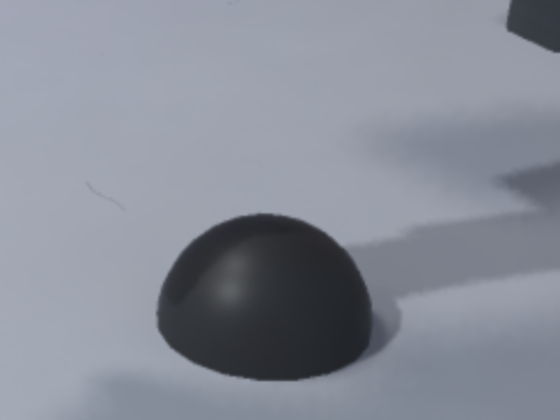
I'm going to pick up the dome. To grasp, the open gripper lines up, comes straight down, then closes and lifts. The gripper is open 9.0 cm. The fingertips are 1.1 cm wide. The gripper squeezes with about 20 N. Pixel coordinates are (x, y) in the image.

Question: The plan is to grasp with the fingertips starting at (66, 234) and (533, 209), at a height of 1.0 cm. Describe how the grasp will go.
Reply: A finger catches its edge, and pushes it aside.
